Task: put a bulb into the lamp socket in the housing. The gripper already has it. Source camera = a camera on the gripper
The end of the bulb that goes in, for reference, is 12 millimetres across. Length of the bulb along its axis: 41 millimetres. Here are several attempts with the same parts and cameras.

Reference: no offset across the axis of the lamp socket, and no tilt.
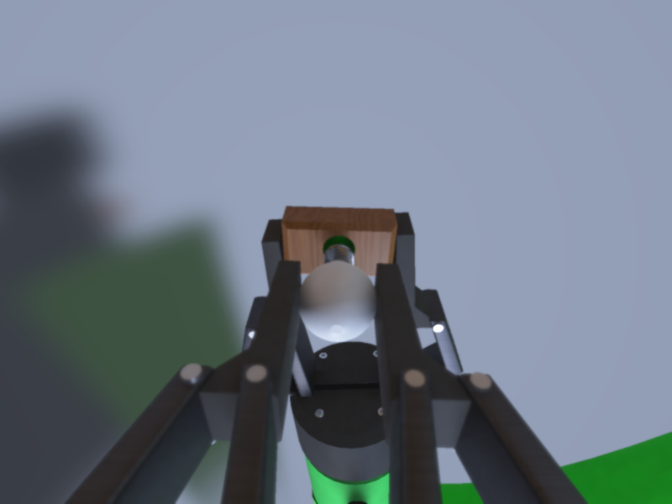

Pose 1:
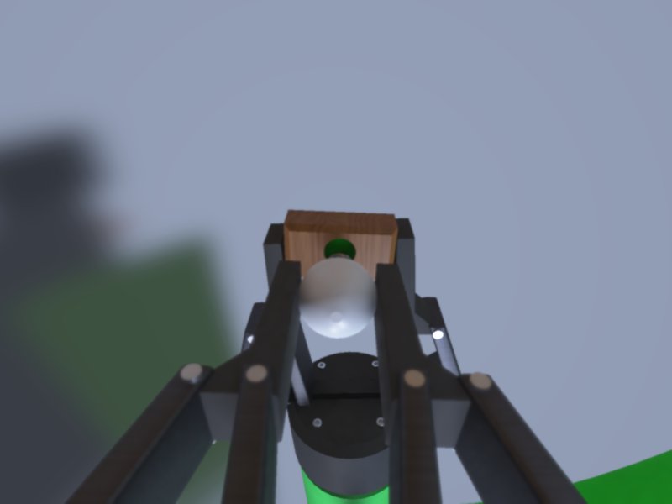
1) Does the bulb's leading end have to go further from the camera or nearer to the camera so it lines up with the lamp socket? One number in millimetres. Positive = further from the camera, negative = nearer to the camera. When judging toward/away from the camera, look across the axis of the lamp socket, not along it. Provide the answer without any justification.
-3
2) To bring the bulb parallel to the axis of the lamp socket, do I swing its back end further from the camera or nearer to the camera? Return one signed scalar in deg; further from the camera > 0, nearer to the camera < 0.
10
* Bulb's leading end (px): [339, 266]
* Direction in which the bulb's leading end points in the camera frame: [0.03, -0.35, 0.94]

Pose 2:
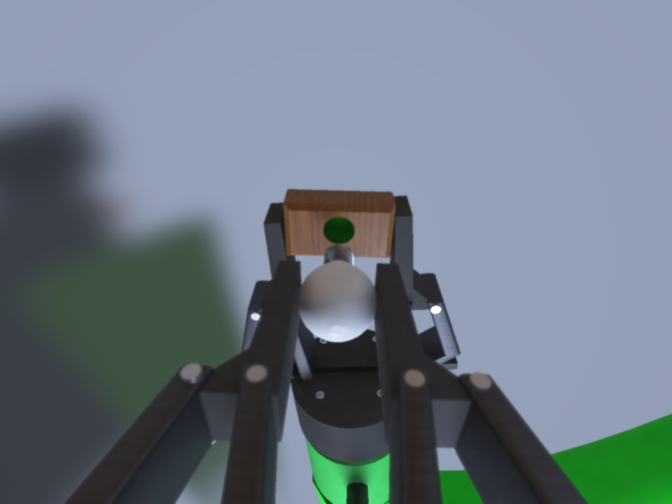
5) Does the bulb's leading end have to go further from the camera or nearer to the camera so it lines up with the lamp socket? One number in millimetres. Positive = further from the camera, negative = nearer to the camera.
-4
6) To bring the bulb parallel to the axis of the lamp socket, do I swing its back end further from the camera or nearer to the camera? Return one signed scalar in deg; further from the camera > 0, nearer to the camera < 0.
0
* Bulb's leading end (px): [338, 255]
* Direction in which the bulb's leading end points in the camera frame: [0.02, -0.56, 0.83]
